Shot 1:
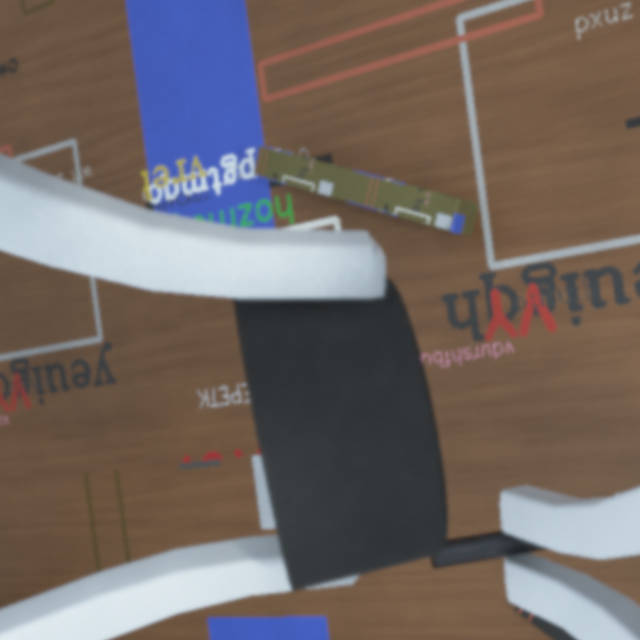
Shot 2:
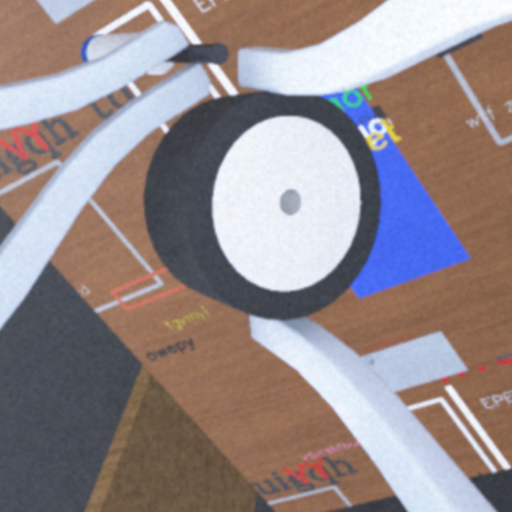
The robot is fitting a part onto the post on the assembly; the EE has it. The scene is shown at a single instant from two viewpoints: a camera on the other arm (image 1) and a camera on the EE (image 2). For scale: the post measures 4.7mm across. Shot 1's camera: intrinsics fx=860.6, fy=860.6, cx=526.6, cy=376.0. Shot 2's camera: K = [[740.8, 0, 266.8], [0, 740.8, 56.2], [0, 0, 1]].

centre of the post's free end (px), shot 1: [432, 555]
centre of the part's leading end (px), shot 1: [412, 413]
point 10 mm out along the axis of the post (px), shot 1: [374, 565]
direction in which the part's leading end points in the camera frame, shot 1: [0.94, -0.19, 0.27]
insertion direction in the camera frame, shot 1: [0.94, -0.09, 0.33]
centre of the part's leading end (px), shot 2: [237, 195]
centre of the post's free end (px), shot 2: [219, 53]
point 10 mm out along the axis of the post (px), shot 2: [241, 54]
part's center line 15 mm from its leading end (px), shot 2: [272, 199]
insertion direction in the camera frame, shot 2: [-0.50, -0.01, 0.87]
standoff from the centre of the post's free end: 4.5 mm
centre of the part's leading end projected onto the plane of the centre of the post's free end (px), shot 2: [228, 191]
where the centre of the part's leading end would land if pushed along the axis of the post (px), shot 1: [441, 410]
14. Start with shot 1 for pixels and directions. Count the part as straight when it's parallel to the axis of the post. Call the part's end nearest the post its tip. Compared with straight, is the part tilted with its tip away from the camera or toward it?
It's tilted with its tip toward the camera.
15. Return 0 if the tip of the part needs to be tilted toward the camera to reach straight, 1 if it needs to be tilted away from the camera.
1
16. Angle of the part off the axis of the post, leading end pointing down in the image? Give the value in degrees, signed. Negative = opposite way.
-5
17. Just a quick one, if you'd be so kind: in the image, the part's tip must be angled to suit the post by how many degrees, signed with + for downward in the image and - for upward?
+5°
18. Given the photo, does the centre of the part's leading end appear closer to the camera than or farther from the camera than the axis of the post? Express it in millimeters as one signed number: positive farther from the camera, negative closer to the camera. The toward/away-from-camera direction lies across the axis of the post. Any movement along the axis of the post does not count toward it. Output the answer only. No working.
-19.8
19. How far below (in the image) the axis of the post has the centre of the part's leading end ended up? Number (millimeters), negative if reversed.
-22.9
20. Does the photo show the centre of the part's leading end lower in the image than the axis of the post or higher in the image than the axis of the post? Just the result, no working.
higher
